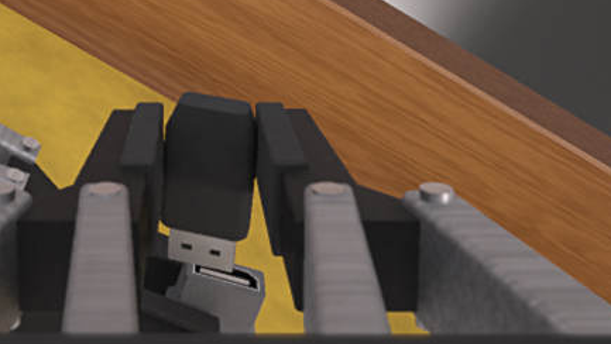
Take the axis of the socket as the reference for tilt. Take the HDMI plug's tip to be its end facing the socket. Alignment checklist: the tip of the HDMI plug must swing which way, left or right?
left
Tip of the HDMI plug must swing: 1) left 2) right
1
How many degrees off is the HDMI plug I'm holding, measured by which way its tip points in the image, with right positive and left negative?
13°
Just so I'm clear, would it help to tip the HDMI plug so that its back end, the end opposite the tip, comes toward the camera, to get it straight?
No
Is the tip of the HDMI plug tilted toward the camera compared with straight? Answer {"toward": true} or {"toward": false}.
{"toward": false}
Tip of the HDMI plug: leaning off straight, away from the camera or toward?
Away
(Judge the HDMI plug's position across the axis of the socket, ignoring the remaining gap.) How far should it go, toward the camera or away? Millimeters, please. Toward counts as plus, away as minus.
-5.7 mm
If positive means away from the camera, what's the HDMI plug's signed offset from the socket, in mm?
-5.7 mm
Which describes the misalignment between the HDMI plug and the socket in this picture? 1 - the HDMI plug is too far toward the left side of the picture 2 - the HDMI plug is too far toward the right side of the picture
1
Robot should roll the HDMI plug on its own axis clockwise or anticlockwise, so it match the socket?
anticlockwise
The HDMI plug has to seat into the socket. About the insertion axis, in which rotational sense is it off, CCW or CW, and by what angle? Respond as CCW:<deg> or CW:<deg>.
CW:12
